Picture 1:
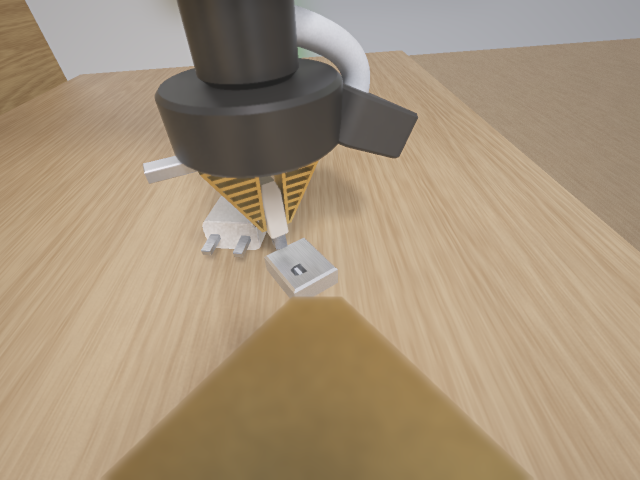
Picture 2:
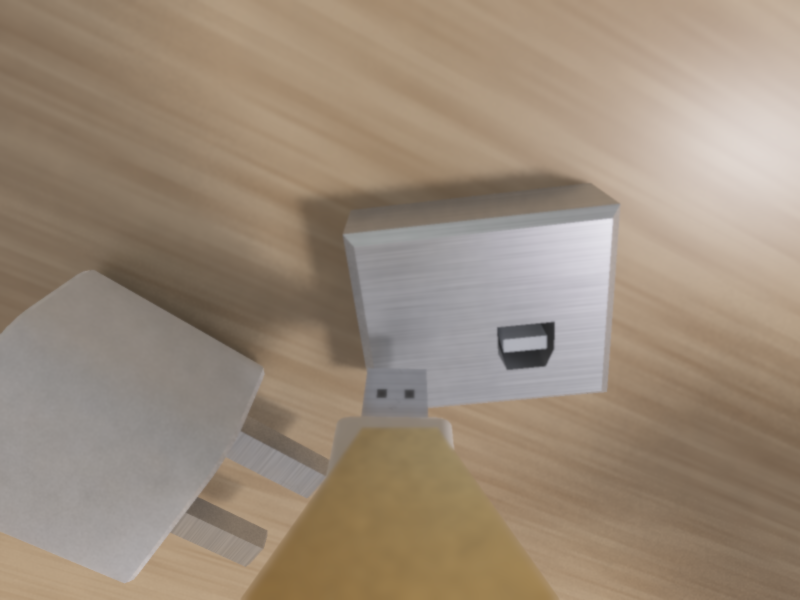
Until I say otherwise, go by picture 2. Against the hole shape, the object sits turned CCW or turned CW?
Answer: CW
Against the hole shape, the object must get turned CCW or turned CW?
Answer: CCW
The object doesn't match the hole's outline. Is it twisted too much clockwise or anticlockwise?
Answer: clockwise
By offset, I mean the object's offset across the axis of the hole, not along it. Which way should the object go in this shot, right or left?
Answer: It should go right.
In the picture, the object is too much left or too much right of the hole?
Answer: Too much left
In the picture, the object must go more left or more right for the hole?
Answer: More right
